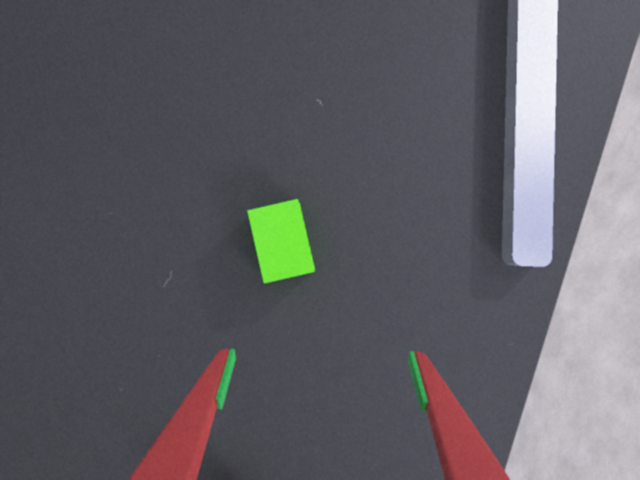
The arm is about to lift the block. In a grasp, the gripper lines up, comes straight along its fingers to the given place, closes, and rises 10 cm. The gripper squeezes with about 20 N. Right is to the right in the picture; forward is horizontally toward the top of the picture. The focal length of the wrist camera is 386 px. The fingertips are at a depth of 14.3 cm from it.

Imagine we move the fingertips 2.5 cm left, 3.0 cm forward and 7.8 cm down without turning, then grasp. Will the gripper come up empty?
No.

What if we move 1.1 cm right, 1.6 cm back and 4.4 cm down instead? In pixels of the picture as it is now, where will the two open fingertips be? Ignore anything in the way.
(278, 362) and (410, 363)

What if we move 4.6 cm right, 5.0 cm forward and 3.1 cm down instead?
(351, 224) and (493, 226)
